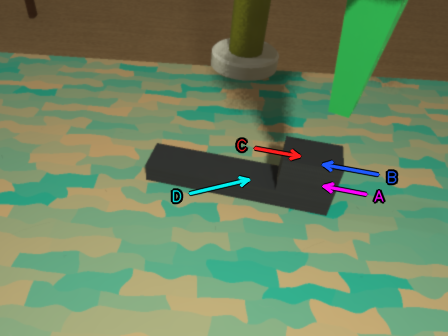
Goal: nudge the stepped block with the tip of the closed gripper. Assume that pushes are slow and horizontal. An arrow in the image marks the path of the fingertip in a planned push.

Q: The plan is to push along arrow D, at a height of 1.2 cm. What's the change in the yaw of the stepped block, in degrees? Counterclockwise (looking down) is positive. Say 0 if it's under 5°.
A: -18
